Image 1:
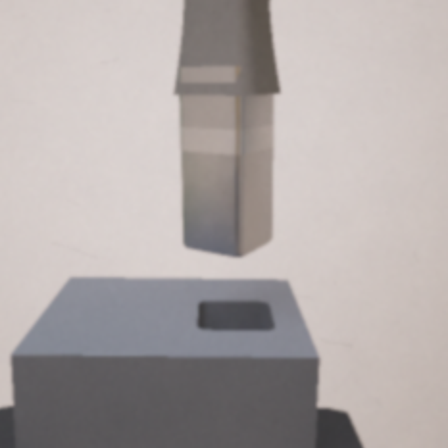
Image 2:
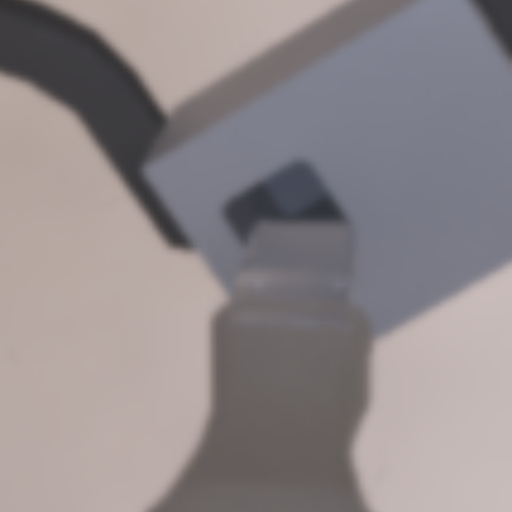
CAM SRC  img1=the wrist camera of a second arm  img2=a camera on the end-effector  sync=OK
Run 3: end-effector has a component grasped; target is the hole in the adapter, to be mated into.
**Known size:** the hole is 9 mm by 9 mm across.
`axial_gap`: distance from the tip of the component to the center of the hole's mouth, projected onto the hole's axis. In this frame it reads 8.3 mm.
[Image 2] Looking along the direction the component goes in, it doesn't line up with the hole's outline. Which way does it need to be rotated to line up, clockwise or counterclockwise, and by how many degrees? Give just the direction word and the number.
counterclockwise 34
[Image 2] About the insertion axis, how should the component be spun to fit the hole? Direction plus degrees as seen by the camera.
CCW 34°
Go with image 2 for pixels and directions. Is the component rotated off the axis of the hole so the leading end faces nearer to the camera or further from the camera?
Further
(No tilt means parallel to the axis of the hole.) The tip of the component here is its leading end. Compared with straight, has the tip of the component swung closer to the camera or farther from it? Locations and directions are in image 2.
farther
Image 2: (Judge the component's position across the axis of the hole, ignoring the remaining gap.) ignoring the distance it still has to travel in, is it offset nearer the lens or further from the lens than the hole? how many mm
further from the lens, 0.6 mm
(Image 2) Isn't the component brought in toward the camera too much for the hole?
No
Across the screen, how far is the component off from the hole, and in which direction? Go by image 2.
1.8 mm to the right
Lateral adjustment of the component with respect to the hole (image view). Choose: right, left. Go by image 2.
Left
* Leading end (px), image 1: (228,244)
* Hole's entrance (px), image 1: (235,314)
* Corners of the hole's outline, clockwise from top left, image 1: (198,300), (268,301), (276,331), (196,330)
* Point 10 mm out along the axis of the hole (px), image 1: (236,234)
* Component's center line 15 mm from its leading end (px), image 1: (227,119)
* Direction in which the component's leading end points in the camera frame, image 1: [0.01, 0.98, 0.21]
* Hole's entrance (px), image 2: (289,223)
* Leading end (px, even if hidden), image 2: (303,270)
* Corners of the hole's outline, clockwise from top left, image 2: (216,207), (304,154), (361,239), (273,290)
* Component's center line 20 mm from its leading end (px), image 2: (288,376)
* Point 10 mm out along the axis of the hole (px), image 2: (281,267)
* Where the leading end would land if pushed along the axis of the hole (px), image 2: (308,233)
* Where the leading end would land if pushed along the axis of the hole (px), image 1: (227,309)
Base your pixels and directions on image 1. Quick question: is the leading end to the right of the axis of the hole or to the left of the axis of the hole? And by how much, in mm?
1.0 mm left
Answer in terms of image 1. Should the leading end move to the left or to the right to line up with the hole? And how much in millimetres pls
1.0 mm right
